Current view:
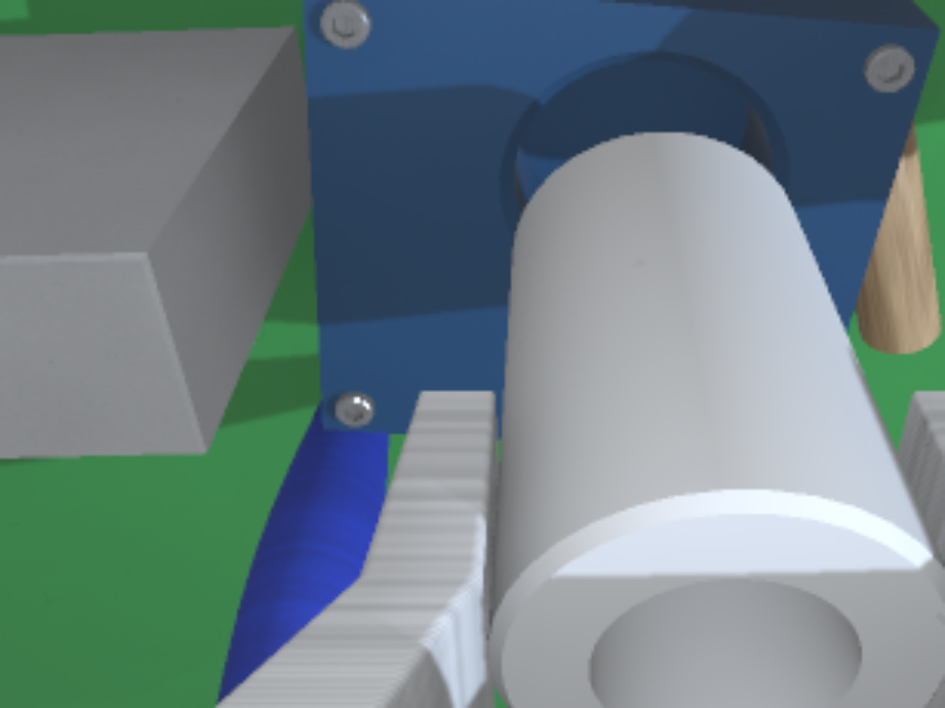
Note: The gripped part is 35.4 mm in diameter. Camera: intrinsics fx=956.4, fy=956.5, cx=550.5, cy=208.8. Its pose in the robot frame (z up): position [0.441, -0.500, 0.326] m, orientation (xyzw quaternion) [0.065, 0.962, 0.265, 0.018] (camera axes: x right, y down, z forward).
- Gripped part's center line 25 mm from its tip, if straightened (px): (678, 398)
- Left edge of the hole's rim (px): (516, 209)
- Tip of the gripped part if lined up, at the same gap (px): (656, 259)

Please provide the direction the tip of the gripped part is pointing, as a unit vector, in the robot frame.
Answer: [0.00, 0.00, -1.00]
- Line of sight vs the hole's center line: 30°
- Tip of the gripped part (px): (655, 260)
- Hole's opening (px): (644, 187)

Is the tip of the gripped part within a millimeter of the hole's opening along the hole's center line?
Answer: No
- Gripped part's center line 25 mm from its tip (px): (678, 398)
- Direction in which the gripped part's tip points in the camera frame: [0.00, -0.51, 0.86]
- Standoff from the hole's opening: 18.1 mm
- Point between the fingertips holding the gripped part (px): (694, 481)
